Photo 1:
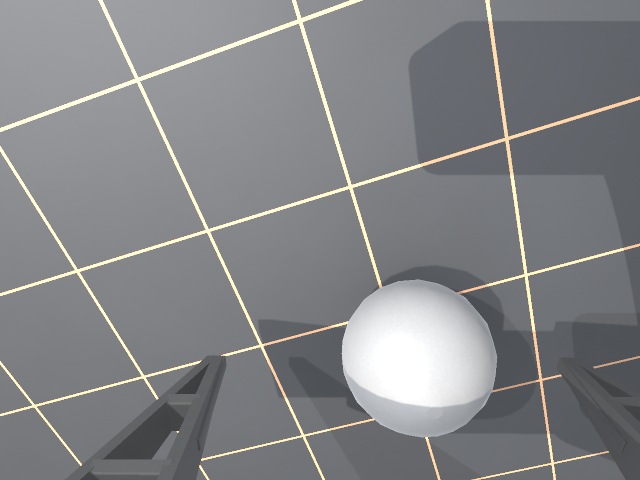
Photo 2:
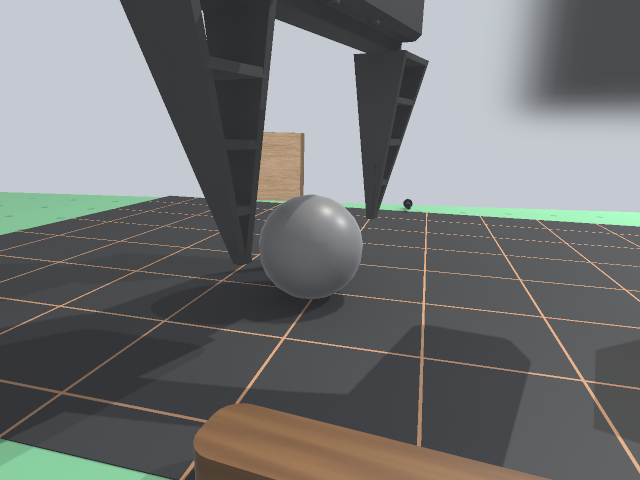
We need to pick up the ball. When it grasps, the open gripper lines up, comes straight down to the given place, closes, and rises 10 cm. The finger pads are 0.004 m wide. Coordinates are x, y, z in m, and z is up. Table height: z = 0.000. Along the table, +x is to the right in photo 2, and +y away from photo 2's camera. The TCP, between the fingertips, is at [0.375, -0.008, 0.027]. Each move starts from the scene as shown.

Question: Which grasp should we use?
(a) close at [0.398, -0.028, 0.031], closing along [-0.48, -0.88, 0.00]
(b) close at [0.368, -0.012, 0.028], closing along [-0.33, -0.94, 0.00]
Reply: (b)

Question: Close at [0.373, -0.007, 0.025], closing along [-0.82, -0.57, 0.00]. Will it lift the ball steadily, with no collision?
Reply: Yes

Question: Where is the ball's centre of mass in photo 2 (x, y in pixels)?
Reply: [310, 246]
